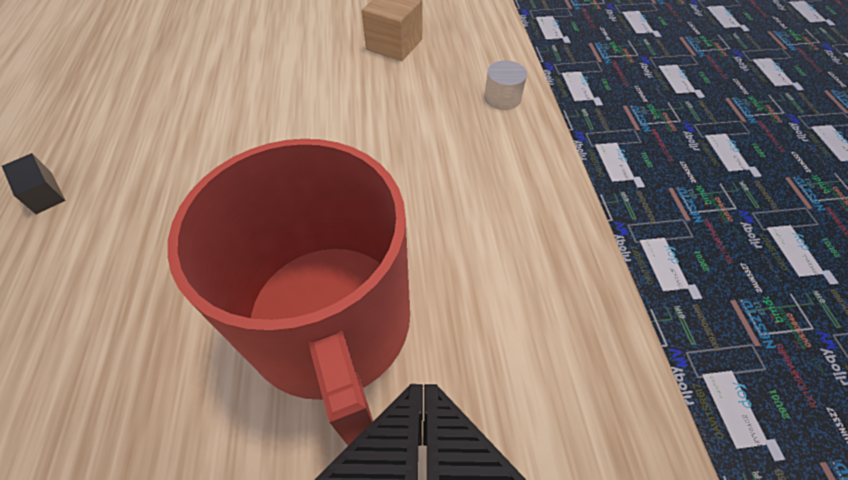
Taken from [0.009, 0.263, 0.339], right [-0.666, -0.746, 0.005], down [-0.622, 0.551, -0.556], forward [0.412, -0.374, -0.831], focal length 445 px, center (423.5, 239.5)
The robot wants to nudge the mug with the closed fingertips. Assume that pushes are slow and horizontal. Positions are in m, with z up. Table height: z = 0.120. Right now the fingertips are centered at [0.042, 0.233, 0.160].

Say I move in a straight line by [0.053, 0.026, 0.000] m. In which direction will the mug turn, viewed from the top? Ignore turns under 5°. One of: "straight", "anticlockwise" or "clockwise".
clockwise

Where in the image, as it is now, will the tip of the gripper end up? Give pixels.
[292, 344]

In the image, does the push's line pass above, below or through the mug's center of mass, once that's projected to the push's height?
Below it

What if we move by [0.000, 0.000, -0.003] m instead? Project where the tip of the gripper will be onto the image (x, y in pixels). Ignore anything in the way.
[423, 401]

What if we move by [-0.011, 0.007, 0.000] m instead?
[427, 435]
